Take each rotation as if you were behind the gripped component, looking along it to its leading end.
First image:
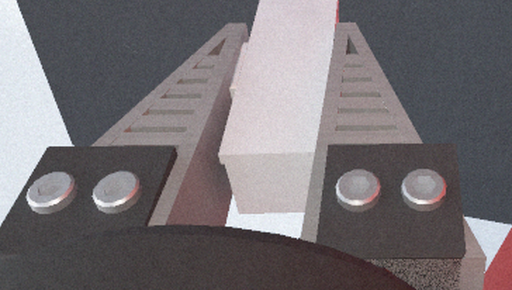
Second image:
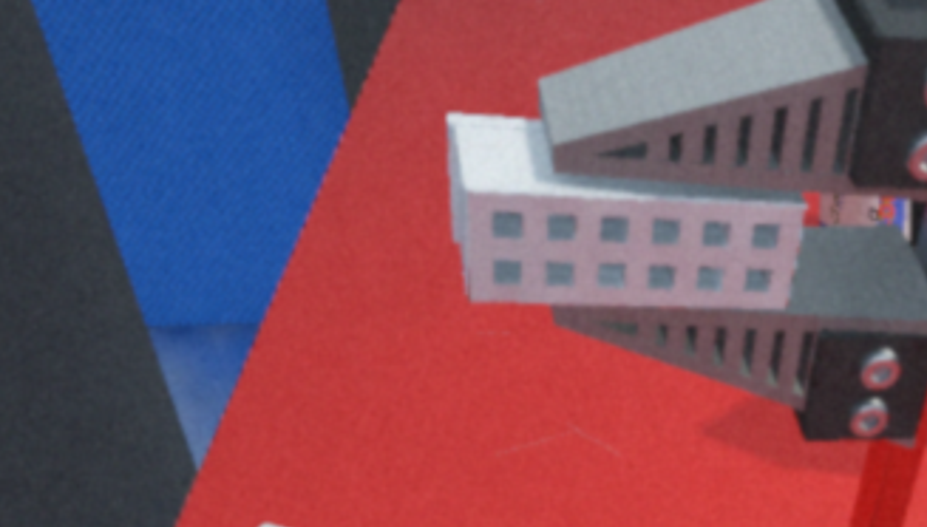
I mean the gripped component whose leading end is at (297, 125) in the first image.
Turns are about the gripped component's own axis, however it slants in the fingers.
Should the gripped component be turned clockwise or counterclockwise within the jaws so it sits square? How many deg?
clockwise, 2°
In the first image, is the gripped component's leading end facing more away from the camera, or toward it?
away
